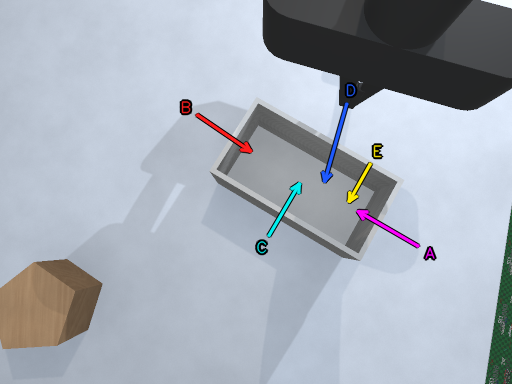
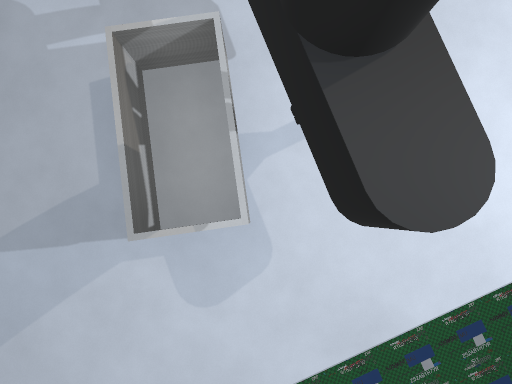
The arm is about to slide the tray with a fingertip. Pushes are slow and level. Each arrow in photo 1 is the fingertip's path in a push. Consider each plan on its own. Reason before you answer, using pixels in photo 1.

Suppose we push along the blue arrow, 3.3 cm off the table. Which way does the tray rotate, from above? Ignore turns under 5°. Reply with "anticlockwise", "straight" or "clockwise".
Center of mass: [301, 183]
Path: [346, 103] to [324, 181]
Looking along the push, its line passes 1.8 cm left of the center of mass.
Pushing on the left turns it clockwise.
Answer: clockwise

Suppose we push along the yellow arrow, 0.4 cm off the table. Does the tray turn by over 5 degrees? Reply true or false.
Center of mass: [301, 183]
Path: [370, 163] to [349, 201]
Looking along the push, its line passes 4.7 cm left of the center of mass.
Pushing on the left turns it clockwise.
Answer: true
